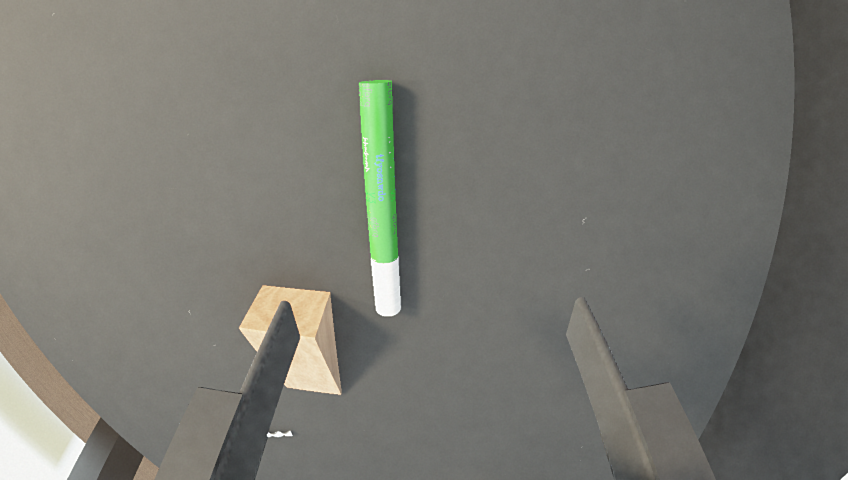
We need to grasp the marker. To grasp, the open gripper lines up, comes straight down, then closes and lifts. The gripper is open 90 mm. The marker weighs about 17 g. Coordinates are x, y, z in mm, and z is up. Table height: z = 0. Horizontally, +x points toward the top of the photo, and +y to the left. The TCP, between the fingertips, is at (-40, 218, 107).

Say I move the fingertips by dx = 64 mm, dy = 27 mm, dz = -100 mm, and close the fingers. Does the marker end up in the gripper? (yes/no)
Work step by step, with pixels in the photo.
Open fingertips: (291, 84) and (470, 75)
Their height above the table: 6 mm
Way in: clear.
The fingers overlap it by 10 mm from their tips.
Width at the pads: 15 mm
Once gripped, the pads press on it head-on.
Weight: about 17 g
Center of mass: (381, 210), 68 mm horizontally from the middle of where it's gripped
The pads can hold that.
Answer: yes

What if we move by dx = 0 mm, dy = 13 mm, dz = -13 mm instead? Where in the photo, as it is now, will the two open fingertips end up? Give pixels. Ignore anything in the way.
(272, 294) and (523, 293)

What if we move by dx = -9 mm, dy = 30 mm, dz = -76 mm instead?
(288, 232) and (462, 230)

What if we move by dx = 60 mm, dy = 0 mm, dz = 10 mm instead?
(240, 153) and (631, 149)

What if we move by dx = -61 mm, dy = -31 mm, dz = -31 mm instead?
(401, 373) and (580, 365)
